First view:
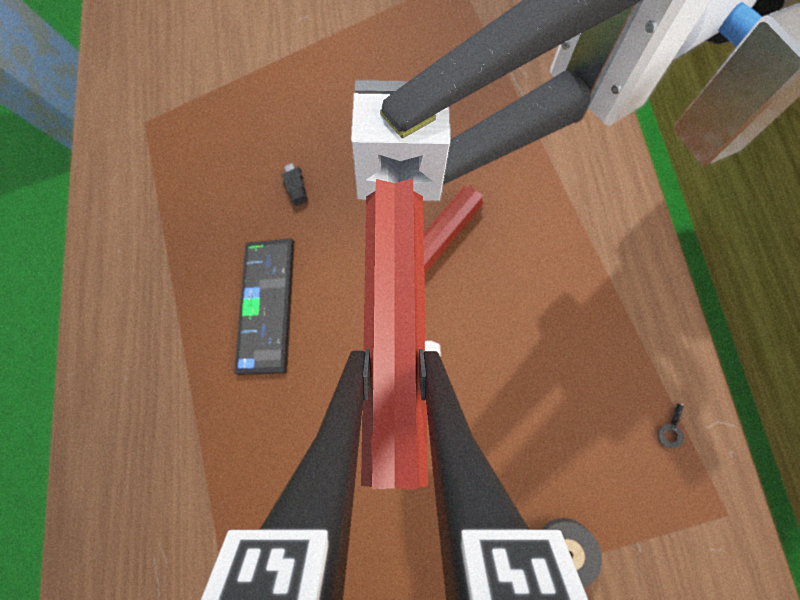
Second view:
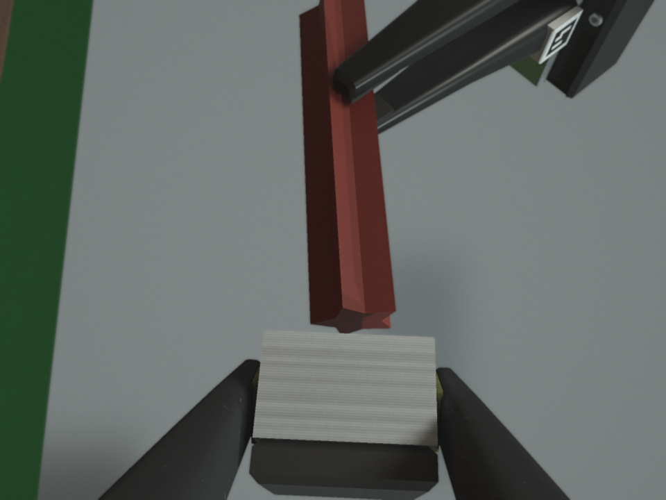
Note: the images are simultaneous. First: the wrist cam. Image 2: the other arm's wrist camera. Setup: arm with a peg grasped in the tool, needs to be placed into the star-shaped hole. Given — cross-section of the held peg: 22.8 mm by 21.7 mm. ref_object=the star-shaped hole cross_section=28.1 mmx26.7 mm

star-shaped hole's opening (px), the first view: (399, 173)
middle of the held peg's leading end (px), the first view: (394, 191)
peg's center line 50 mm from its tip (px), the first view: (394, 313)
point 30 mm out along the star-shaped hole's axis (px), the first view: (398, 238)
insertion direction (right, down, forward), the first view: [0.01, -0.93, 0.38]
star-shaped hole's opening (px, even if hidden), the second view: (348, 356)
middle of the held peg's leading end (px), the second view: (356, 322)
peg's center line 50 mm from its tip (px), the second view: (344, 160)
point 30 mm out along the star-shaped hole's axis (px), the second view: (352, 248)
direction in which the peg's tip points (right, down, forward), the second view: [0.06, 0.90, -0.42]
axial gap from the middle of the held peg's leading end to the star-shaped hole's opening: 9.7 mm
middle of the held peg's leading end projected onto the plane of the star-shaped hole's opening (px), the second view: (355, 358)
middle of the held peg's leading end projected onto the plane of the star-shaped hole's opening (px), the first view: (394, 171)

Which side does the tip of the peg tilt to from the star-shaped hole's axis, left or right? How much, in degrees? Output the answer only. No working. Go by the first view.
left, 0.8 degrees

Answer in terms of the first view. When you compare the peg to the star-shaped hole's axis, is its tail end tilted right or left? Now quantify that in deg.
right, 0.8 degrees

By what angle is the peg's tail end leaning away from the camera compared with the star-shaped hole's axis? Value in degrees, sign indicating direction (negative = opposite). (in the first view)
5.7

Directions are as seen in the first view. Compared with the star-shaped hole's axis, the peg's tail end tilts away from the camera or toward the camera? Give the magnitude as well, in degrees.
away, 5.7 degrees

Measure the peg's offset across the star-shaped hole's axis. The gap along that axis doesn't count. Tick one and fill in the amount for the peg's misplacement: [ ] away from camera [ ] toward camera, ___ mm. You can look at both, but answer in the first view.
Toward camera, 1.8 mm
